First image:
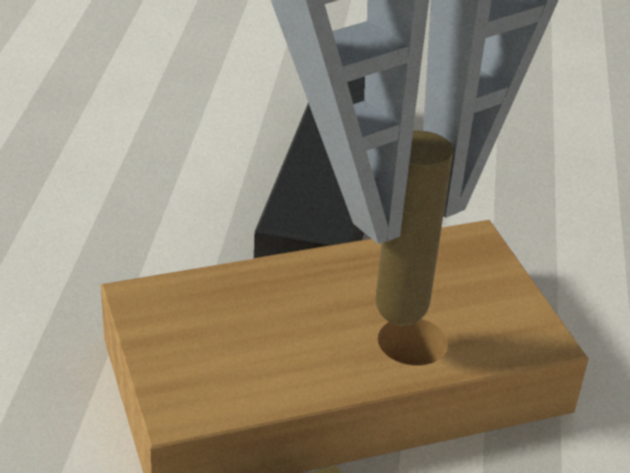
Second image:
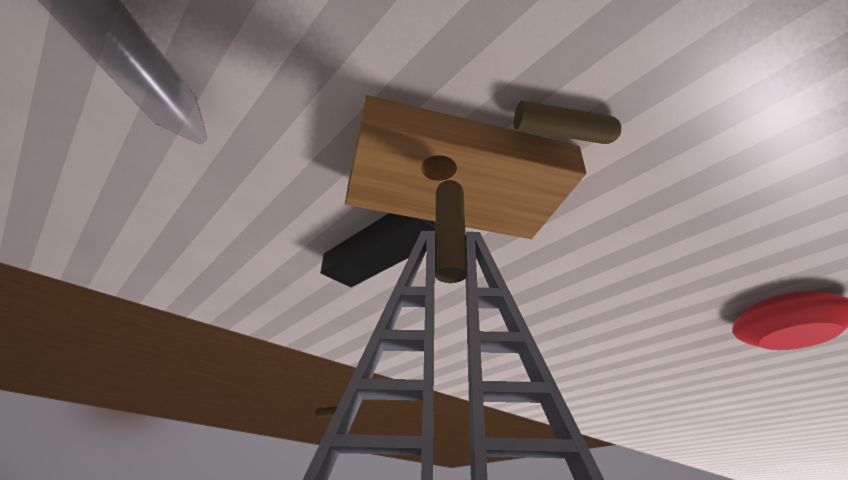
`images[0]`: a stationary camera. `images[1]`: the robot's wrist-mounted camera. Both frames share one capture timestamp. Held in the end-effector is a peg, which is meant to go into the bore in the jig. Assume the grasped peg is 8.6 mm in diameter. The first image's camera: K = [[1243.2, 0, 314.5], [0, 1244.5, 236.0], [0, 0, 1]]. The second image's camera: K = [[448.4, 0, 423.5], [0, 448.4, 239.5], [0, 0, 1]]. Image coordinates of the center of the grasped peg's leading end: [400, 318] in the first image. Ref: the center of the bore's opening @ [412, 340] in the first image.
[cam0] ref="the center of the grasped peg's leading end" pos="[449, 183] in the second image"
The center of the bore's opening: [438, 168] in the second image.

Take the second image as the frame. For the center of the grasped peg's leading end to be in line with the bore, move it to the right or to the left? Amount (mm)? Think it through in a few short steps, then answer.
Leading end at [449, 183], bore at [438, 168]
Gap along the axis ≈ 6.4 mm
Pushed straight in, it lands at [449, 168]
Its miss has a component of 10.6 px to the right
Scale that way ≈ 3.17 px/mm
Offset = 10.6 / 3.17 = 3.3 mm
Answer: 3.3 mm left
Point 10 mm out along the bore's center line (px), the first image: [419, 294]
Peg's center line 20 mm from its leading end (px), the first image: [413, 217]
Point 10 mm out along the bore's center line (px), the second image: [438, 192]
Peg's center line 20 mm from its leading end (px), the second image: [450, 236]
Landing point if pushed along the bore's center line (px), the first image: [396, 348]

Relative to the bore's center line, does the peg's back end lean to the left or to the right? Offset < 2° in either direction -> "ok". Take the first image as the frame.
ok
